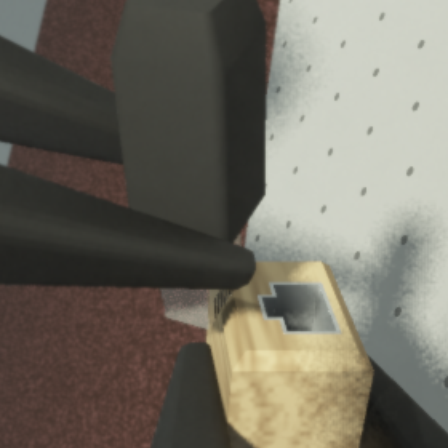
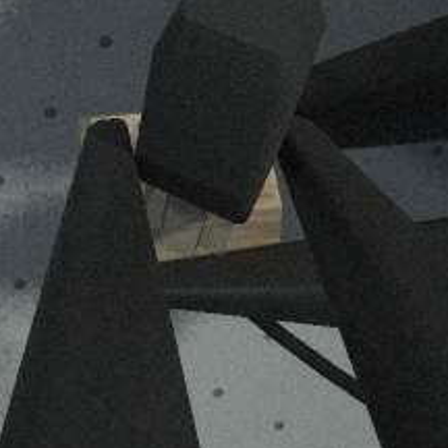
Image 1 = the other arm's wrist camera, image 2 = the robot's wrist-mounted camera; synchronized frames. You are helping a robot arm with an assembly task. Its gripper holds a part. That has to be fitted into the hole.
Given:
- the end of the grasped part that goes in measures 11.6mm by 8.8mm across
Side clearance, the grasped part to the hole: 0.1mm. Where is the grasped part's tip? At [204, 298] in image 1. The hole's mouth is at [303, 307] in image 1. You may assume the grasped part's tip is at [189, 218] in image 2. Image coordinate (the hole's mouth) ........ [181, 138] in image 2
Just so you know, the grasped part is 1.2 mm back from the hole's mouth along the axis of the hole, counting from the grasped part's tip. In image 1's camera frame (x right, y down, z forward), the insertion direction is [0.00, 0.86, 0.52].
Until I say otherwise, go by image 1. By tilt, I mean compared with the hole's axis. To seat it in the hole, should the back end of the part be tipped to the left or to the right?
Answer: right

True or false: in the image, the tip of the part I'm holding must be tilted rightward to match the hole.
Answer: False

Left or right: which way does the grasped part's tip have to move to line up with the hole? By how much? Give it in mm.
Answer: right, 14.0 mm

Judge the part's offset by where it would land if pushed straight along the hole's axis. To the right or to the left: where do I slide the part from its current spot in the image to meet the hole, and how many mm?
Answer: To the right, 14.0 mm

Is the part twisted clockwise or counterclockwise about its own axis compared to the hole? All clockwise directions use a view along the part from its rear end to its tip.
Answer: clockwise

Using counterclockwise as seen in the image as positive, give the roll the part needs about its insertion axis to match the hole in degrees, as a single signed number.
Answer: 29

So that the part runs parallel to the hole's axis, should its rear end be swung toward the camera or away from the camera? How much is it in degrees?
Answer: away, 9 degrees

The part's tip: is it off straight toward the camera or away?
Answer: Away, by 9°.

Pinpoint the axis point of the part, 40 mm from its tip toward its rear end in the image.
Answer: [189, 35]

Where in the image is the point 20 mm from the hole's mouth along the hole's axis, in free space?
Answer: [321, 180]

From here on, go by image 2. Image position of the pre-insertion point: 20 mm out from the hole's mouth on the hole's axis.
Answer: [177, 43]

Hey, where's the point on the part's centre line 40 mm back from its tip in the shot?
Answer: [241, 35]

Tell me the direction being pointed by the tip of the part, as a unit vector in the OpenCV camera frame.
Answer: [-0.01, 0.61, 0.79]

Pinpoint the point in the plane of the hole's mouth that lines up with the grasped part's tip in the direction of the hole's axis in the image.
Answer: [190, 223]

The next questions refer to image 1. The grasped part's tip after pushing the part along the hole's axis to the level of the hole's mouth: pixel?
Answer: [203, 305]

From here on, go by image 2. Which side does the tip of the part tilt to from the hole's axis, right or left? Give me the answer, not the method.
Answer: left

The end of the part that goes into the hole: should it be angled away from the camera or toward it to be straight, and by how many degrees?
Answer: Toward the camera, 6°

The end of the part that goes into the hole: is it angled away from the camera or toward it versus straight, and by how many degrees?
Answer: Away from the camera, 6°
